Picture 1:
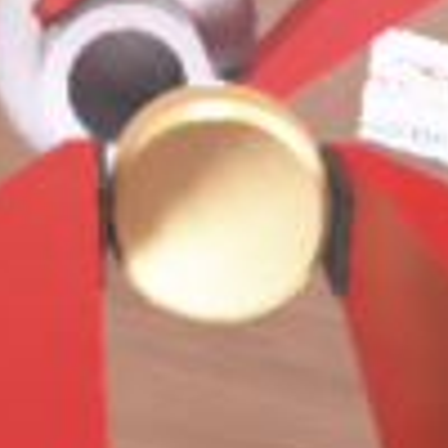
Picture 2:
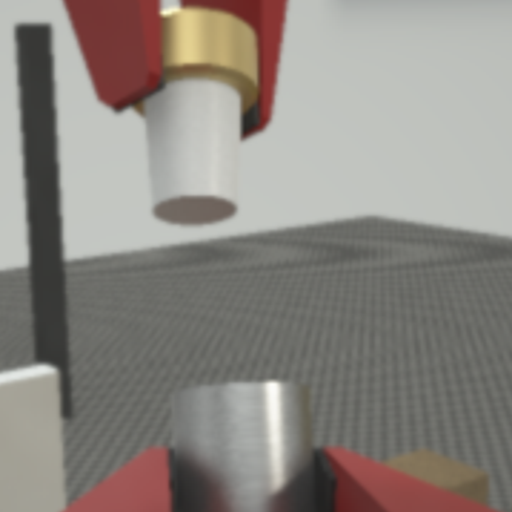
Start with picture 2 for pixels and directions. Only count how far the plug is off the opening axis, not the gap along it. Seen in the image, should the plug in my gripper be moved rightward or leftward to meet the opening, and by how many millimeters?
Rightward, 5.5 mm

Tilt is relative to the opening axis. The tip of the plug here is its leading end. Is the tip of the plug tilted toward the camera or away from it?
toward

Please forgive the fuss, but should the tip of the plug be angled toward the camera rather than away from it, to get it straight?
No

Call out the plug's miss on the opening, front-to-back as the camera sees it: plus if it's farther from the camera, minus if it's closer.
-6.2 mm

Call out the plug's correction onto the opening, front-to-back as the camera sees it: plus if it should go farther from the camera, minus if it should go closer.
+6.2 mm
